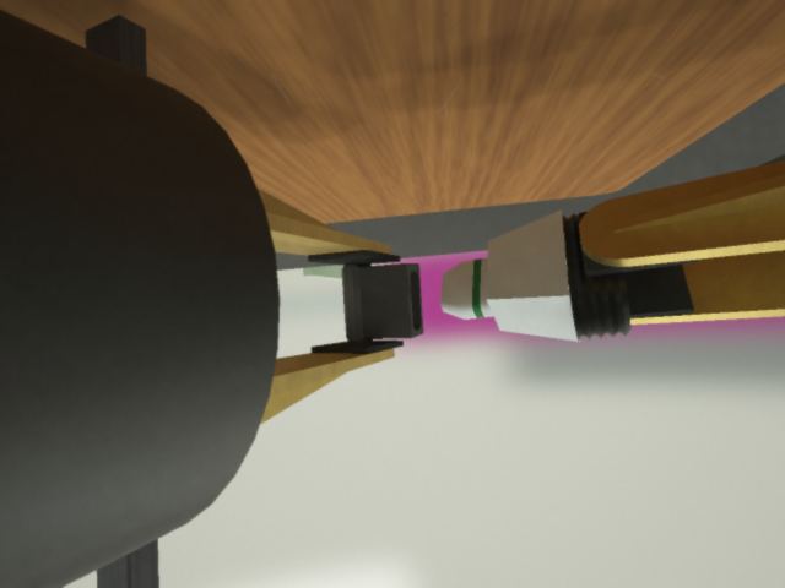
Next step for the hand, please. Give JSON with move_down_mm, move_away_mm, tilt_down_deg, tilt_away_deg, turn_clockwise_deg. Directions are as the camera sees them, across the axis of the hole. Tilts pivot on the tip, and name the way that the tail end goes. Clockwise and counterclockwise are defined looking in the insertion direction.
{"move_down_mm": 2.0, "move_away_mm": 0.1, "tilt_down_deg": 5, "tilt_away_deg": 0, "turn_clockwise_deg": -38}

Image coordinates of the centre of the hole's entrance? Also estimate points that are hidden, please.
[415, 299]

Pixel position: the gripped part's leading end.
[444, 292]

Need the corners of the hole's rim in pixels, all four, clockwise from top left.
[409, 269], [418, 269], [421, 328], [413, 331]

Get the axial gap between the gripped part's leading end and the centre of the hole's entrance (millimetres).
9.8

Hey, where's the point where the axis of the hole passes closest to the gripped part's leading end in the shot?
[444, 298]
